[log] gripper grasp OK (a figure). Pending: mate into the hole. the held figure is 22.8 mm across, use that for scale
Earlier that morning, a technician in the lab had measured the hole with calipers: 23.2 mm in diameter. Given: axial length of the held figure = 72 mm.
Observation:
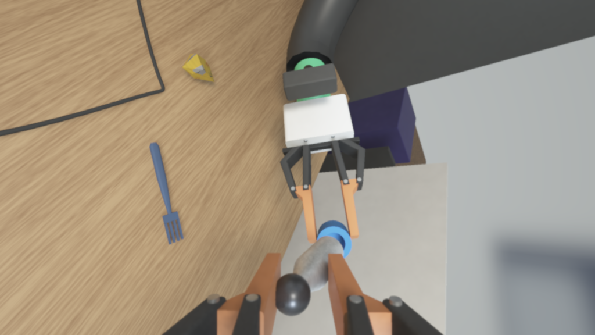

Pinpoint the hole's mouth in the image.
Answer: (334, 243)
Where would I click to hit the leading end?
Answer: (329, 250)
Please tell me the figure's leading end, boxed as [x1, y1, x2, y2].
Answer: [315, 236, 343, 264]
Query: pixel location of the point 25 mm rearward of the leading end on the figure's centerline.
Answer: (317, 264)
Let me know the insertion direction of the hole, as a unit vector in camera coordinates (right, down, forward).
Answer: [0.11, 0.00, 0.99]
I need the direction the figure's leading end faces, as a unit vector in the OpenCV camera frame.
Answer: [0.44, -0.07, 0.89]
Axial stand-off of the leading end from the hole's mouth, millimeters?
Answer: Can't tell exactly at this size: about 47 to 74 mm. A closer look would help.
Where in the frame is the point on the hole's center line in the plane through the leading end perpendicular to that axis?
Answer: (337, 271)
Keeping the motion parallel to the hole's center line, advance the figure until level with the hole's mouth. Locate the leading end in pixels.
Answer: (328, 228)
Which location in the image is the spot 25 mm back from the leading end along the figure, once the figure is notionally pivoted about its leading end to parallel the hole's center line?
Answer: (329, 263)
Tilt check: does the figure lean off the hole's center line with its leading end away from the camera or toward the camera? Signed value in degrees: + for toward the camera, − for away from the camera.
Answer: 2
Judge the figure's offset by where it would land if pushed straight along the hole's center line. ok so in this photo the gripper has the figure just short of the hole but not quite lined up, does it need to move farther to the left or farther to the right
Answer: farther to the right
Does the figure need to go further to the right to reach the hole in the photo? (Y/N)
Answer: Y
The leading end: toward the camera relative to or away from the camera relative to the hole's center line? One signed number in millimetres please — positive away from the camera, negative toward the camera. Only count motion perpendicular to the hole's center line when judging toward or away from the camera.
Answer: -16.4
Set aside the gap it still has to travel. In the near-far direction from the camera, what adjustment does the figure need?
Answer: Move it farther from the camera.
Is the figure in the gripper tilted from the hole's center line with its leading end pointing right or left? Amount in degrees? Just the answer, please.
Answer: 20° right
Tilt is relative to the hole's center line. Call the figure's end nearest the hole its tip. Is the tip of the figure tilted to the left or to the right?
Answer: The tip is tilted to the right.
